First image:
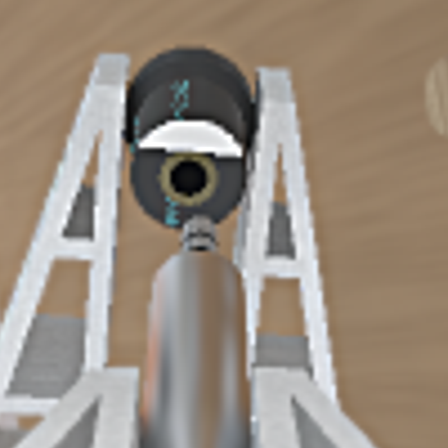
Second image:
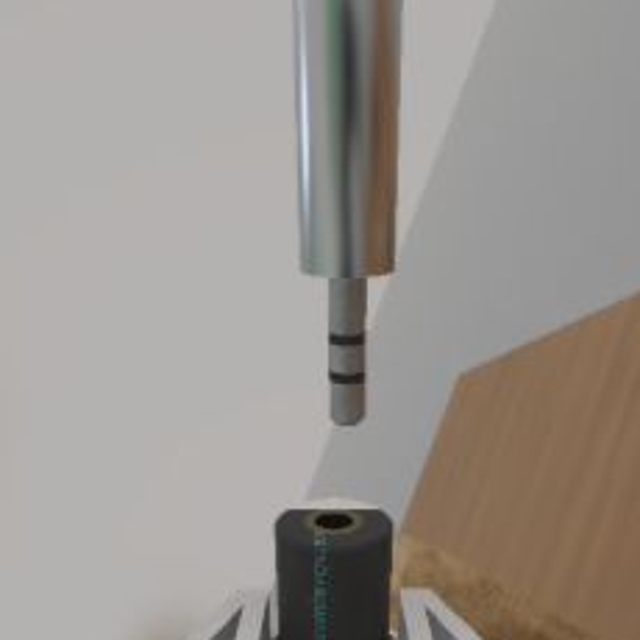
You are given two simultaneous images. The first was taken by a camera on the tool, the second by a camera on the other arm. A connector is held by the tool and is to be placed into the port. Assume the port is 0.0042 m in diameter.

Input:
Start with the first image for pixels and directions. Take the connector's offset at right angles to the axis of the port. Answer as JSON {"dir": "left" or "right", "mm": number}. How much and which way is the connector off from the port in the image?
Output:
{"dir": "right", "mm": 1.2}

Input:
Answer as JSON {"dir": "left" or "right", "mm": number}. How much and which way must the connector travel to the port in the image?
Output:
{"dir": "left", "mm": 1.2}

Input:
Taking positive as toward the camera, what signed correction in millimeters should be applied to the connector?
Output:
+1.2 mm

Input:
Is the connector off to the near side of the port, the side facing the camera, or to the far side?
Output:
far
